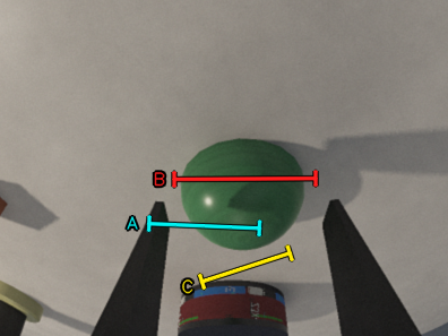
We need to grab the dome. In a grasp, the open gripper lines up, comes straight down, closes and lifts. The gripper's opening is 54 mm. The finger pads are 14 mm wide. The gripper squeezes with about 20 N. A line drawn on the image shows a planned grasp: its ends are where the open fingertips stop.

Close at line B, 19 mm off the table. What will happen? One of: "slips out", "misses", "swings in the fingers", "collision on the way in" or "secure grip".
slips out
